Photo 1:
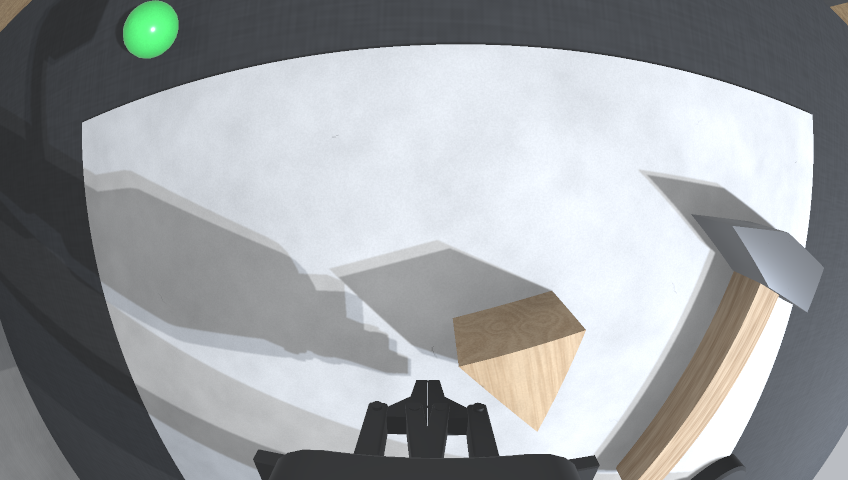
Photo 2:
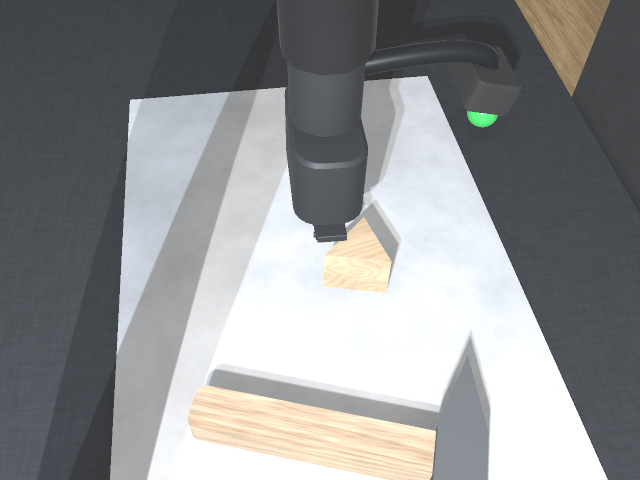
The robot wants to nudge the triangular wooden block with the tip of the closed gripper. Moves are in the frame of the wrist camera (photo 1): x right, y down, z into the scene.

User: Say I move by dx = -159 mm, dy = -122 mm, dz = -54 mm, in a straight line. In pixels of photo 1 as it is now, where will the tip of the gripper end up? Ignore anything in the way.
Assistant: [81, 122]

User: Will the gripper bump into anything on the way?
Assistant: No
